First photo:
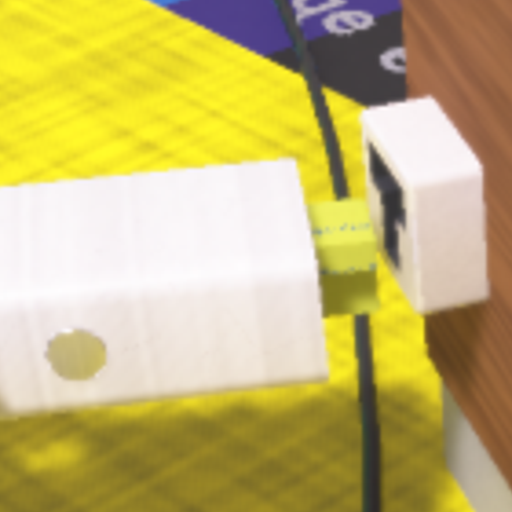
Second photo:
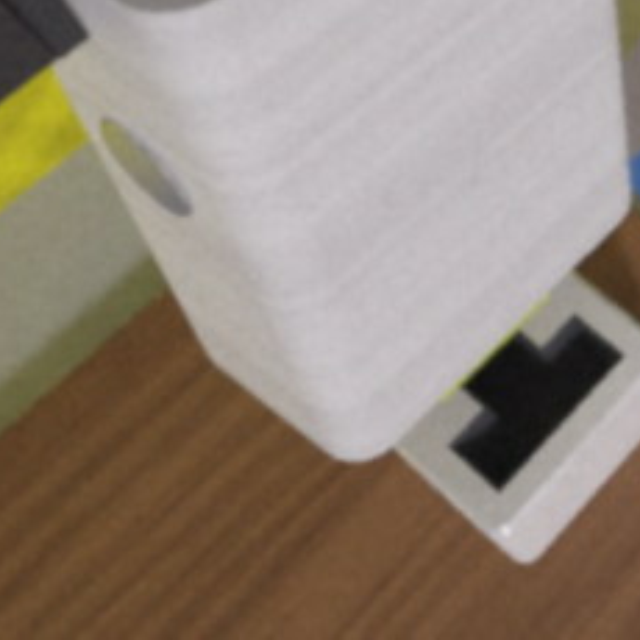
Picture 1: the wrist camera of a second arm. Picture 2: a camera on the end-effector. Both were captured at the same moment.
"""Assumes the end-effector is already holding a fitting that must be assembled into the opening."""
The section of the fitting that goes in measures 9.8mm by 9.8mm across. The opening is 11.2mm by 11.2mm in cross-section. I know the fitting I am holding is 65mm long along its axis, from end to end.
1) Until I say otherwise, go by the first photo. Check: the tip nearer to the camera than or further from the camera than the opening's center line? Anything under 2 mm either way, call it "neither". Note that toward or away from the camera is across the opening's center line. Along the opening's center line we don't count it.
Further

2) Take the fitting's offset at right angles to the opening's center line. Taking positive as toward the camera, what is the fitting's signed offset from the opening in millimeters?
-3 mm

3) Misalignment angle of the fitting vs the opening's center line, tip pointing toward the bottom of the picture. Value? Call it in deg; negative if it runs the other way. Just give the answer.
6

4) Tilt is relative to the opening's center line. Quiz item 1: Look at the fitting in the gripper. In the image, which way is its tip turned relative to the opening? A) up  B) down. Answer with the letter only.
B

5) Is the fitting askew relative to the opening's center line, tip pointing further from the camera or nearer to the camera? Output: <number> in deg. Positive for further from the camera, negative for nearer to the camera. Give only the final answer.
-10

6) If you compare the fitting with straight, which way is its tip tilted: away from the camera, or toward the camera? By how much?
Toward the camera, 10 degrees

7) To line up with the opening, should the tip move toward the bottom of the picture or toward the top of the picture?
Up

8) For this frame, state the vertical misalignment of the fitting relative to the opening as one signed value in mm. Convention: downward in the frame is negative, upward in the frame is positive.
-4 mm

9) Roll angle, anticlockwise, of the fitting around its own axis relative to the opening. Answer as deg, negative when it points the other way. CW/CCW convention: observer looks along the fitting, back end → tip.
4
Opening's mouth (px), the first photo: (389, 213)
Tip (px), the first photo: (374, 261)
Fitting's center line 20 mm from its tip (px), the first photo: (182, 282)
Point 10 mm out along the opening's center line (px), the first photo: (295, 232)
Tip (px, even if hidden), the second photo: (444, 314)
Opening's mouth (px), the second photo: (504, 370)
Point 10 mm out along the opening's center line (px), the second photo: (463, 317)
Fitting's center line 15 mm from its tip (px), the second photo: (409, 188)
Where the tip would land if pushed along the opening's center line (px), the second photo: (453, 324)
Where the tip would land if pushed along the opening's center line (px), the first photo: (392, 258)

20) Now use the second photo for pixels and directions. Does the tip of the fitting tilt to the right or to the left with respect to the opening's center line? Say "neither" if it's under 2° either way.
Left

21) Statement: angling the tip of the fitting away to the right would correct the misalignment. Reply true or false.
true
